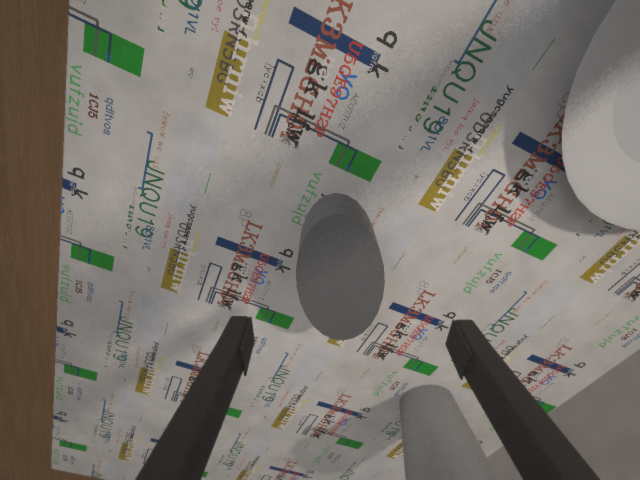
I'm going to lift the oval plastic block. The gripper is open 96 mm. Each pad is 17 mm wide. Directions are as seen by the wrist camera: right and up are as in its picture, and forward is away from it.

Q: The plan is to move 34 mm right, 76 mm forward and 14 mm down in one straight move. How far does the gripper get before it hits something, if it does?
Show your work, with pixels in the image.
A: Path of the gripper's tip: [350, 330] to [386, 319]
Height above the table: 119 mm to 59 mm
Nothing is in the way.
Answer: All the way

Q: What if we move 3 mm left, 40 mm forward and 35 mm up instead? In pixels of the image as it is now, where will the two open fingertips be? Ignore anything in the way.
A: [263, 254] and [417, 256]

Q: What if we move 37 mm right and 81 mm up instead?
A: [328, 164] and [523, 167]
